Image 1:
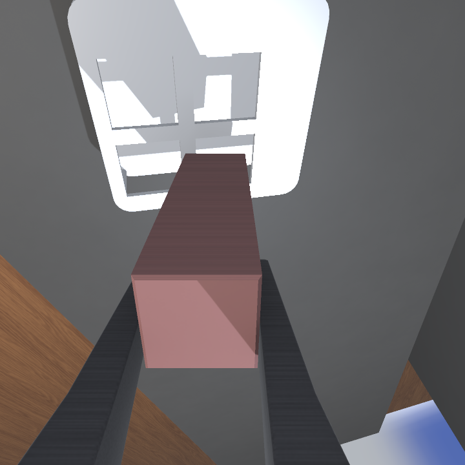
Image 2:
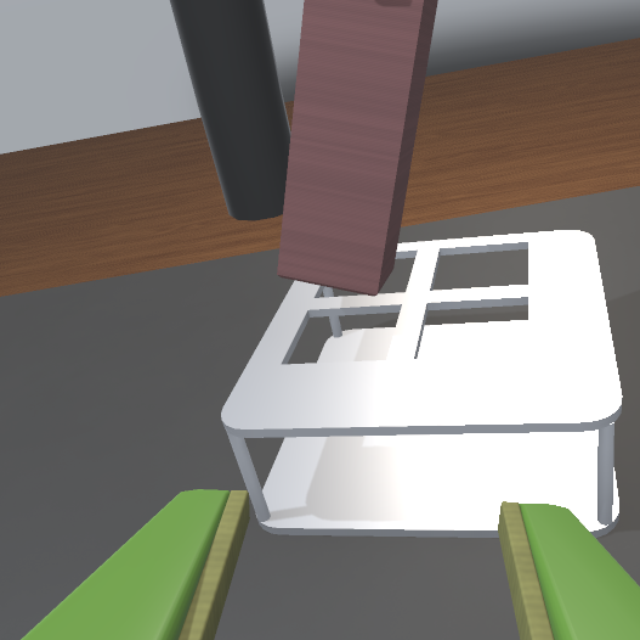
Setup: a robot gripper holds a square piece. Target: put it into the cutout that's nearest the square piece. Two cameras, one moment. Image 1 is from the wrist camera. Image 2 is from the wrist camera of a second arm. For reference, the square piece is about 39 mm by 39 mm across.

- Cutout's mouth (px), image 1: (225,162)
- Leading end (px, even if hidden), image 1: (215,181)
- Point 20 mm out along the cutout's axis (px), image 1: (231,178)
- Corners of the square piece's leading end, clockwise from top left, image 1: (187,154), (243,154), (242,206), (190,206)
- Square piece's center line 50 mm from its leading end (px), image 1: (212,210)
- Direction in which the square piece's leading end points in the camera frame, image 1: [0.00, -0.46, 0.89]
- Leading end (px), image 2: (338,274)
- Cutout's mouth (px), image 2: (344,333)
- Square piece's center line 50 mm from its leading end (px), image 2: (355,146)
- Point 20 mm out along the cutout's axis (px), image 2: (334,289)
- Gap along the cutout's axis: 21 mm
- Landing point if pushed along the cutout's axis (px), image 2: (348,319)
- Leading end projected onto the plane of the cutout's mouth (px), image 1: (210,164)
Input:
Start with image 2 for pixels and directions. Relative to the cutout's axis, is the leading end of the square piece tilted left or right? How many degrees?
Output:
Left, 19°
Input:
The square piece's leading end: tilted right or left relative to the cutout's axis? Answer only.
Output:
Left
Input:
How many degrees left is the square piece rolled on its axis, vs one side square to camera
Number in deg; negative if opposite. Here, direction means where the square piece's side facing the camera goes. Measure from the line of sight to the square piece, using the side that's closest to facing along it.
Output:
11
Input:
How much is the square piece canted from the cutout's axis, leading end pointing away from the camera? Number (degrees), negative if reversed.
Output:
-7
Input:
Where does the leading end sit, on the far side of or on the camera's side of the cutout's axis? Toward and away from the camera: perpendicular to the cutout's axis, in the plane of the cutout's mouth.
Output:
Far side
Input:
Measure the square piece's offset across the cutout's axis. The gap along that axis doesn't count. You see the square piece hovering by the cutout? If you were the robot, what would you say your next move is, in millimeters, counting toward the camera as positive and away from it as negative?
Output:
+11 mm
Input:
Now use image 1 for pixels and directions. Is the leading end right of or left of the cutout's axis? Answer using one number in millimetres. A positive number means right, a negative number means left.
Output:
-11
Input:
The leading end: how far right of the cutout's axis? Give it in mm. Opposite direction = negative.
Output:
-11
